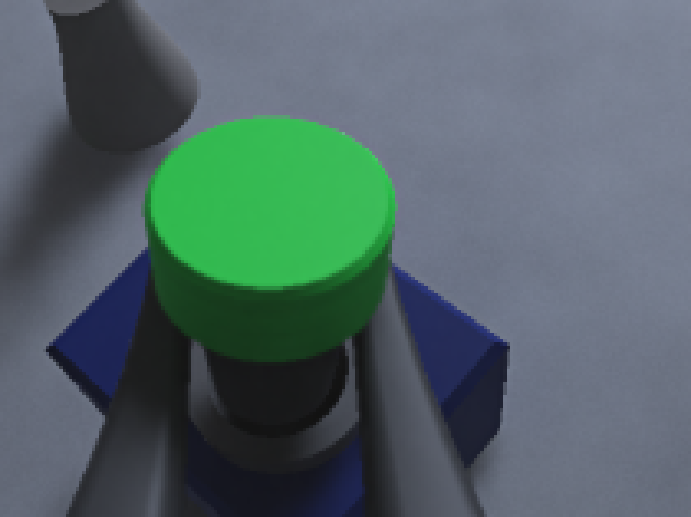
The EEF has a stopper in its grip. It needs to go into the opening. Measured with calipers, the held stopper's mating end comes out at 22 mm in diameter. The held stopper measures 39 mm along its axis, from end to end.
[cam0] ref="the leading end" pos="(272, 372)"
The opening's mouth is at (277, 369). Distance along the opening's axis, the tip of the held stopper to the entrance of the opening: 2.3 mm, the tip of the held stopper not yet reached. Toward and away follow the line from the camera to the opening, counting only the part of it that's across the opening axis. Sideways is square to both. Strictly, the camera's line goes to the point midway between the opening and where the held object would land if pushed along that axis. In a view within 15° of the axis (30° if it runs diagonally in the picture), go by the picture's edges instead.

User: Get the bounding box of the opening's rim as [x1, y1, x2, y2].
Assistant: [207, 305, 348, 437]
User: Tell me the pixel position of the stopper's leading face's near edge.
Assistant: (294, 420)
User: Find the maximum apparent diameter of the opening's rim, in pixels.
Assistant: 144
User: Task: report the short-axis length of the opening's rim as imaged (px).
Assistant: 128
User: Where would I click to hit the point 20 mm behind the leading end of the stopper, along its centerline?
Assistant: (271, 290)
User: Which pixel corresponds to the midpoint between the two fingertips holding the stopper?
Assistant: (270, 253)
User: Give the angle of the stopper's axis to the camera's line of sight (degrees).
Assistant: 34
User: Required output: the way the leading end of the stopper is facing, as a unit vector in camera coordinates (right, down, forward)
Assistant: [0.04, 0.63, 0.77]
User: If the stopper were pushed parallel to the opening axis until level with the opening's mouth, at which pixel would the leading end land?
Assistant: (275, 378)
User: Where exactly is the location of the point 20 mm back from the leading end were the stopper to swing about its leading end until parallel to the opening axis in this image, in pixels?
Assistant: (246, 313)
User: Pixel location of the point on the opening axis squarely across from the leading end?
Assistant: (274, 363)
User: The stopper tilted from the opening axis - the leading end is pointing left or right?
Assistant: left
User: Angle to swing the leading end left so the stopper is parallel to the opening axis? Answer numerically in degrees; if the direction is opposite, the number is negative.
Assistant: -12
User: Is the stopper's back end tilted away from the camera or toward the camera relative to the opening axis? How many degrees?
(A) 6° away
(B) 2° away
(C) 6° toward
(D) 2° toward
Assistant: A
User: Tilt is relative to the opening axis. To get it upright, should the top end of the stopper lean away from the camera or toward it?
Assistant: toward
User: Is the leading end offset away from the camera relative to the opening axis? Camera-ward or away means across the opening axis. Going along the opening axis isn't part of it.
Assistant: no
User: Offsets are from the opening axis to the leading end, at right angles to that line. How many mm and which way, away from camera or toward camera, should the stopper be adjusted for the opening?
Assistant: 1.3 mm away from the camera.
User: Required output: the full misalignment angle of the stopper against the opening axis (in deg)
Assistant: 14
